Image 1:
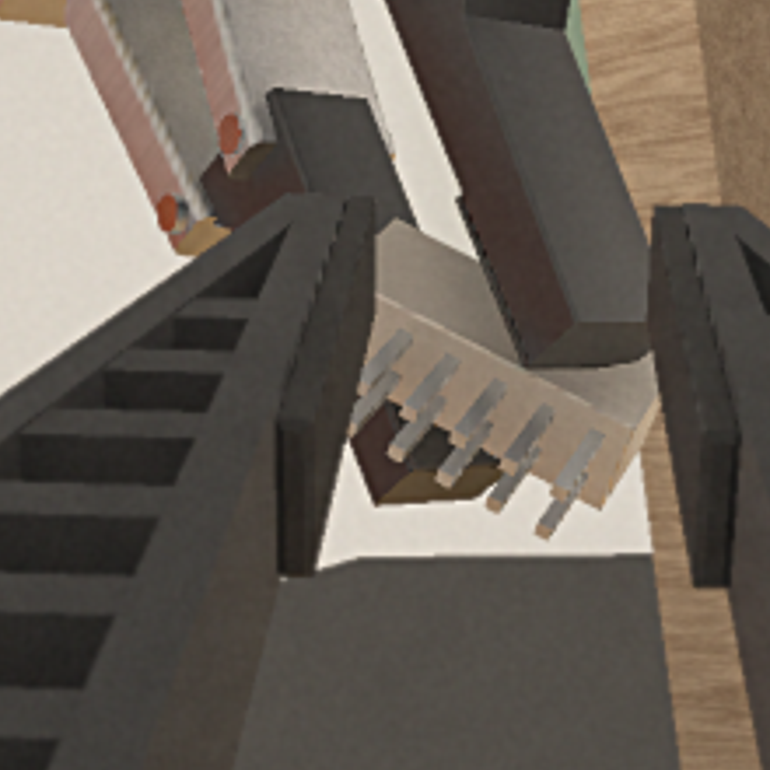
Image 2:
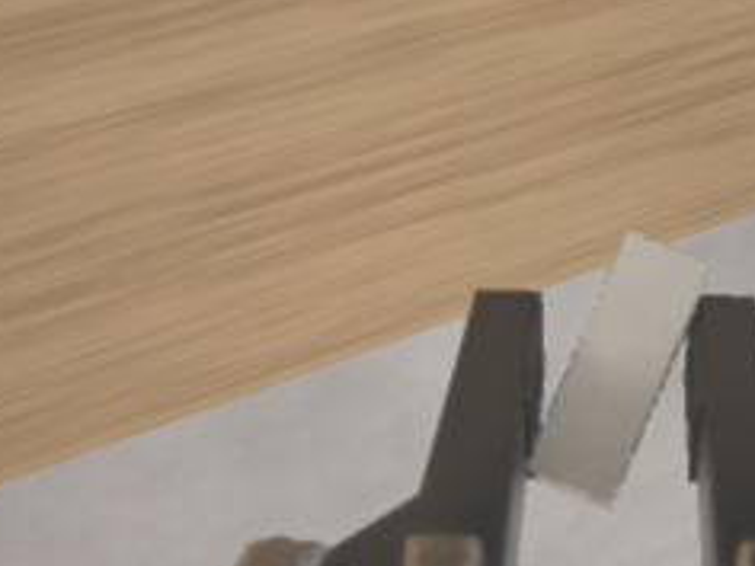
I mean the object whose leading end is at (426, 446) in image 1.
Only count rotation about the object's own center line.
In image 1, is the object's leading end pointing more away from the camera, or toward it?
Toward
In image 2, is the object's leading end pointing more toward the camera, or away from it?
Away
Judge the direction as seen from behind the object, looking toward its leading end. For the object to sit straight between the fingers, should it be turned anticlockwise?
Yes
